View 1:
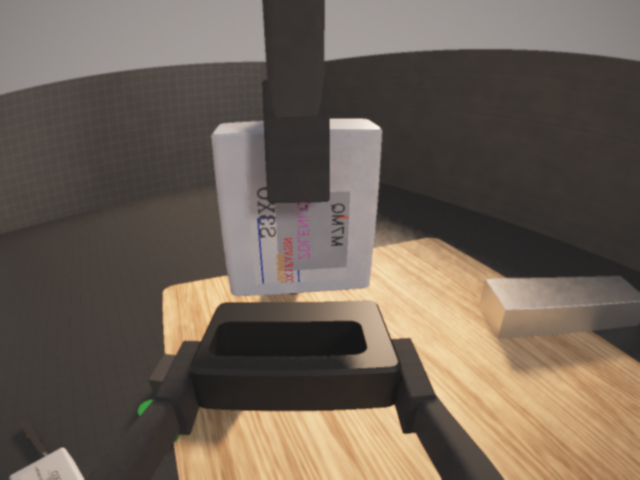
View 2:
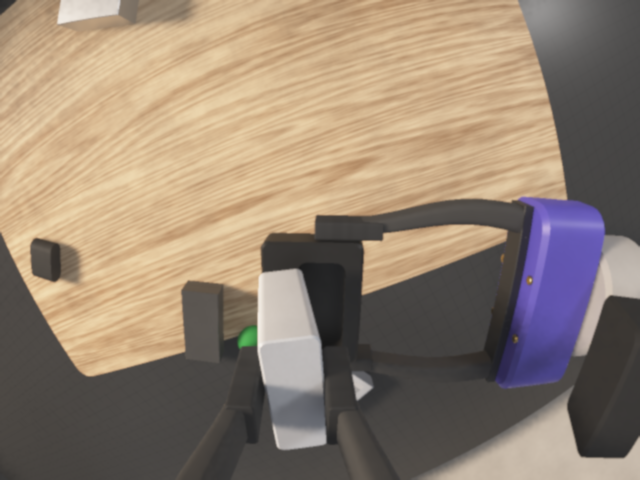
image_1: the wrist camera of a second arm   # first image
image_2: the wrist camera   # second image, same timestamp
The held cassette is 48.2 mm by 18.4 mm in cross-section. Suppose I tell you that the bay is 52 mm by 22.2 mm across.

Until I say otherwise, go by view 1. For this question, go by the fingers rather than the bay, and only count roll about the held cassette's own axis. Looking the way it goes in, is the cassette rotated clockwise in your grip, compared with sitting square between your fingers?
No

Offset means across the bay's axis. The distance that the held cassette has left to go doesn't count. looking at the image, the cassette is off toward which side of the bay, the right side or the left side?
the right side

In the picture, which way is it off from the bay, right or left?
right

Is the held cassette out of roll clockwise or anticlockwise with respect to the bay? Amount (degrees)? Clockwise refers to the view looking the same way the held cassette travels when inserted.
anticlockwise, 5°

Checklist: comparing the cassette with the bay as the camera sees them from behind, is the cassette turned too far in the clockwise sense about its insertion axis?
No

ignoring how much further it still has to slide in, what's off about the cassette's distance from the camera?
it's too far

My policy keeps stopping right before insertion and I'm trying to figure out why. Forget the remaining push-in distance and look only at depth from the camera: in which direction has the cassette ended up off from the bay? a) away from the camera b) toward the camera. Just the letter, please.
a

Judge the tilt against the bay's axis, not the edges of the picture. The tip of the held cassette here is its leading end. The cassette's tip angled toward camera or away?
away

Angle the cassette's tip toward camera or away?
toward

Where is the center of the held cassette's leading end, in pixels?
(299, 278)

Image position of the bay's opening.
(288, 337)

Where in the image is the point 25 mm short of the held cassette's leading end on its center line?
(297, 214)

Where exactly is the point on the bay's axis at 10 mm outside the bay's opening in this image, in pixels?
(286, 311)

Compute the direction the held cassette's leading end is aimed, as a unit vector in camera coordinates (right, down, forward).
[0.01, 0.87, 0.49]

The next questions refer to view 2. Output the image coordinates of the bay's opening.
(320, 312)

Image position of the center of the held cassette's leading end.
(286, 320)

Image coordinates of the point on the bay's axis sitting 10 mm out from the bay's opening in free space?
(319, 323)

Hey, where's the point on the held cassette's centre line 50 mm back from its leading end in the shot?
(295, 392)

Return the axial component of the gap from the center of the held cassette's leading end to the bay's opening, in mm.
15 mm

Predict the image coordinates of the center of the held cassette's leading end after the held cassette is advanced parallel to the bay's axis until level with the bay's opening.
(290, 304)

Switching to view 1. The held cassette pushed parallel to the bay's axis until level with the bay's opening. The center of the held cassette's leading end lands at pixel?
(300, 316)
